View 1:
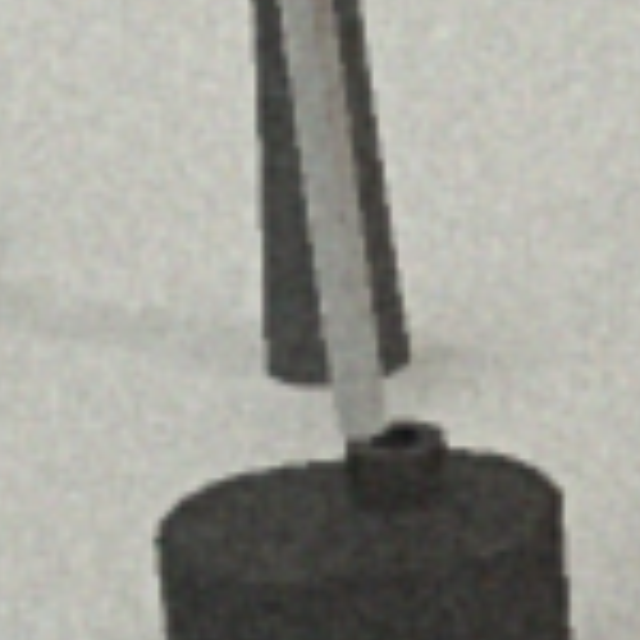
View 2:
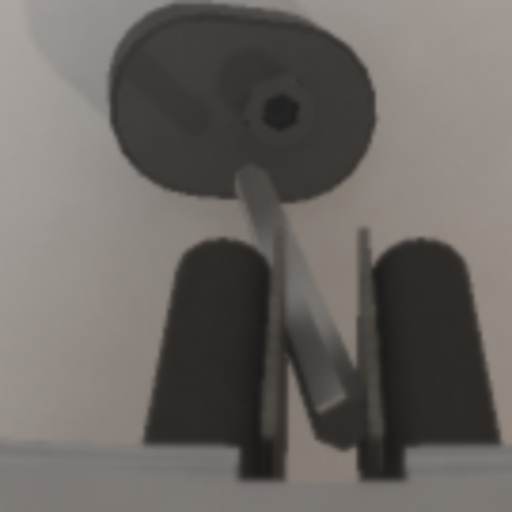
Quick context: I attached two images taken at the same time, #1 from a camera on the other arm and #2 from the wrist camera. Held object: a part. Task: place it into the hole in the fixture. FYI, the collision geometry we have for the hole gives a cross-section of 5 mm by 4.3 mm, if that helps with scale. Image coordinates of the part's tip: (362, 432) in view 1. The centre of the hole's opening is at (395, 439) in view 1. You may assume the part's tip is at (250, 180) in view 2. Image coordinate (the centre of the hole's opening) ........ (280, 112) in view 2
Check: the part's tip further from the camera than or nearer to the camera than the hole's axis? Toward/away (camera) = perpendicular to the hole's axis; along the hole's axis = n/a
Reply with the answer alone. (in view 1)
nearer
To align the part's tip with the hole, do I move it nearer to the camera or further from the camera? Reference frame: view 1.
further
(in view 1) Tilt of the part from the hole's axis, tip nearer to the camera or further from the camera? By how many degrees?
0 deg
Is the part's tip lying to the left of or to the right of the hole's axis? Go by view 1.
left
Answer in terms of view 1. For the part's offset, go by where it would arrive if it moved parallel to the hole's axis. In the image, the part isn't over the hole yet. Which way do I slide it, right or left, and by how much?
Right, 2.6 mm
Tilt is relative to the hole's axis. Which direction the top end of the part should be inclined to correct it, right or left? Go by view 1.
It should be inclined to the right.
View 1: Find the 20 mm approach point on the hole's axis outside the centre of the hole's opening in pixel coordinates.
(376, 212)
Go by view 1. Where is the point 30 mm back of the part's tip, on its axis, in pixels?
(316, 78)
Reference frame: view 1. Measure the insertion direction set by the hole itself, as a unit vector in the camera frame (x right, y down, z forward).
[0.10, 0.90, 0.41]
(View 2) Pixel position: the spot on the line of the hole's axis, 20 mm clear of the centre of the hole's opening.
(306, 142)
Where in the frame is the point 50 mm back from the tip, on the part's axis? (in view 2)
(297, 302)
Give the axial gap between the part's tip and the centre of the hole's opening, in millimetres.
4.2 mm
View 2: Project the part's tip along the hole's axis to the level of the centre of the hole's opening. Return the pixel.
(246, 173)
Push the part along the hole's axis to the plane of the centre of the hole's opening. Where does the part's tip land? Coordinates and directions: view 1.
(366, 479)
